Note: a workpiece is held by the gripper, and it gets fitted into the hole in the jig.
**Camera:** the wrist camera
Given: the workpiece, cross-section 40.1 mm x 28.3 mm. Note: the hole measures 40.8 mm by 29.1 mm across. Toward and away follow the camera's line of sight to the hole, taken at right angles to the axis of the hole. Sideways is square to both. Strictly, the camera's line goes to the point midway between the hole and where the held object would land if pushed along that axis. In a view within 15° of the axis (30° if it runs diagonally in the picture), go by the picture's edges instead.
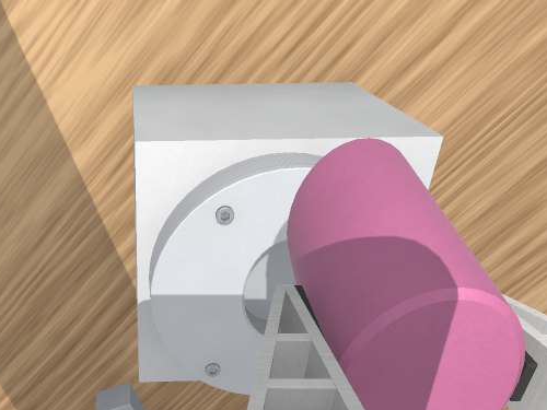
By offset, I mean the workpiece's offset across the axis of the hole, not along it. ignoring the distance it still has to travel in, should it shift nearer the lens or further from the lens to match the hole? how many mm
further from the lens, 42.1 mm
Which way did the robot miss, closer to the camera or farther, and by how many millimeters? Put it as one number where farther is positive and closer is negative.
-42.1 mm
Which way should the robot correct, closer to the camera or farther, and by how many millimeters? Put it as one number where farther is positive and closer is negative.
+42.1 mm
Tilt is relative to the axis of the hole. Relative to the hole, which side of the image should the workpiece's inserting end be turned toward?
Left
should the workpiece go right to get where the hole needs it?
no
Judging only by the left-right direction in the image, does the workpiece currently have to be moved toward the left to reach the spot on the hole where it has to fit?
Yes
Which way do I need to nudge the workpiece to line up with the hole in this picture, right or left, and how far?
Left, 24.9 mm
